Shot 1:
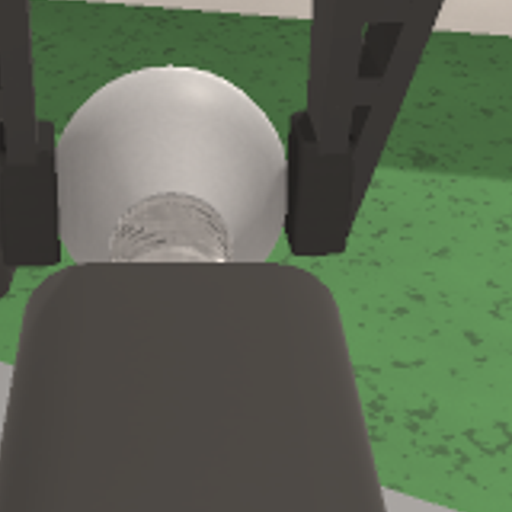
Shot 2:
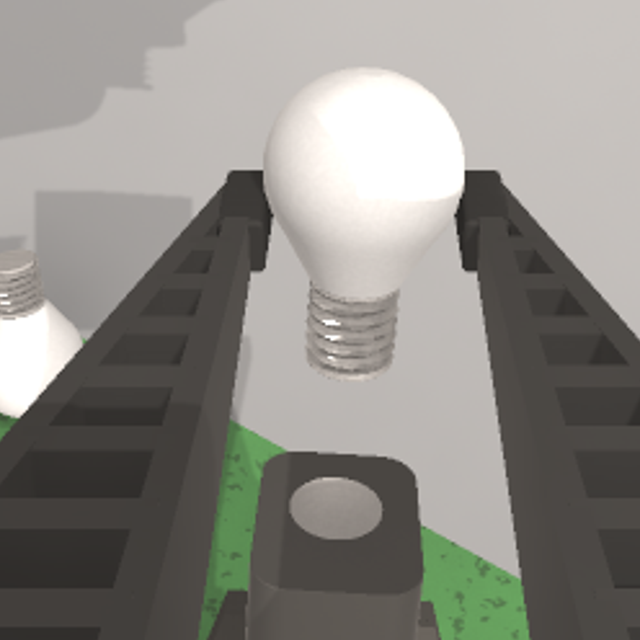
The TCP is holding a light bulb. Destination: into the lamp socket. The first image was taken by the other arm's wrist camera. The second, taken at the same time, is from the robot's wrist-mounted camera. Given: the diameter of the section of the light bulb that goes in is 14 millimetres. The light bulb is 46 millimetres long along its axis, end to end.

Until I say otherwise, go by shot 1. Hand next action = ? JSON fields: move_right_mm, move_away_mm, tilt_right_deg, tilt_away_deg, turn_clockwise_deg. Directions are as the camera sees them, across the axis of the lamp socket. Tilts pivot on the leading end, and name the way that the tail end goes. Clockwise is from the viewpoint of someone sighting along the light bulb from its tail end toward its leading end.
{"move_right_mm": 0.0, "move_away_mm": -0.2, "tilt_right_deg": 0, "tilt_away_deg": 0, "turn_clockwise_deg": 0}
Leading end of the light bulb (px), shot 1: (173, 307)
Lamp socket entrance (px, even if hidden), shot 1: (175, 451)
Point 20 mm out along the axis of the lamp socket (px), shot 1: (173, 338)
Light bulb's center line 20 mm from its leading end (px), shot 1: (170, 227)
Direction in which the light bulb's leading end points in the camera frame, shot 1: [0.01, 0.52, -0.86]
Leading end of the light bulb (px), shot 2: (348, 359)
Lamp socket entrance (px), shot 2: (336, 507)
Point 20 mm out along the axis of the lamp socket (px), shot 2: (345, 398)
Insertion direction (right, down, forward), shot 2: [-0.08, 0.96, 0.27]
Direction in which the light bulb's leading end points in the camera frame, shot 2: [-0.07, 0.96, 0.26]
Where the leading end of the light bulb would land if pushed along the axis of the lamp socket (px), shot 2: (336, 506)
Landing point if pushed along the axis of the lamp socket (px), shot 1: (175, 453)
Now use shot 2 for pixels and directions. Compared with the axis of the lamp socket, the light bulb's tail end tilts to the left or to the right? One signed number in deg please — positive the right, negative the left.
0
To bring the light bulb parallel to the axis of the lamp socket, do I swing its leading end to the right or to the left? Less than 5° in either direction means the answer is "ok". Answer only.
ok
